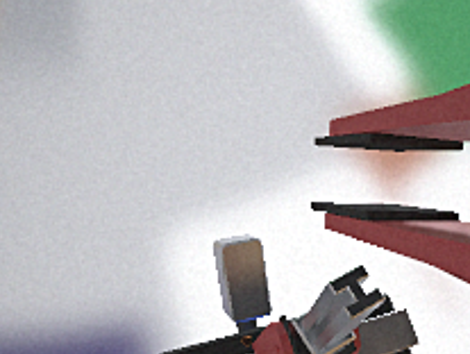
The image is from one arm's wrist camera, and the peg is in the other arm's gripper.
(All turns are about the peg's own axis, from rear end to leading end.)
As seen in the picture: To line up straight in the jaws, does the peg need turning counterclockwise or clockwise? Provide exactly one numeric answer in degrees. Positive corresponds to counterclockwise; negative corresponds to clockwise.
-14
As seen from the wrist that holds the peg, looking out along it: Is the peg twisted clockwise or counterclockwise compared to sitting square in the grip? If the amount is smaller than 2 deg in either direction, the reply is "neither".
clockwise
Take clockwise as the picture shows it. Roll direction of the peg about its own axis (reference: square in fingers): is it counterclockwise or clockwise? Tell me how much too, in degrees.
counterclockwise, 14 deg
